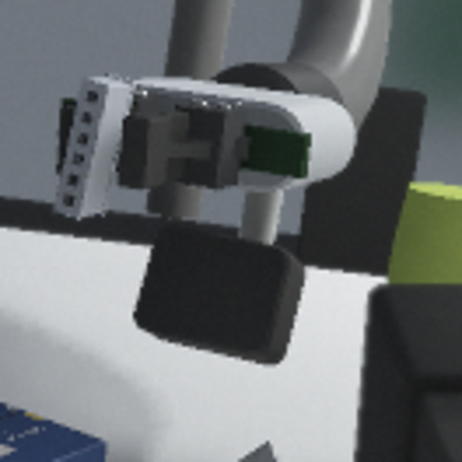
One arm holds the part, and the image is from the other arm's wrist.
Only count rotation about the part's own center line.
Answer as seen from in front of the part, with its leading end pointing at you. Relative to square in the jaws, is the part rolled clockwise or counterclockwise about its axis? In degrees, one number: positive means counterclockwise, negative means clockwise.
-8.3
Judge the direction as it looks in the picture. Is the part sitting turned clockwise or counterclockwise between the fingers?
Clockwise
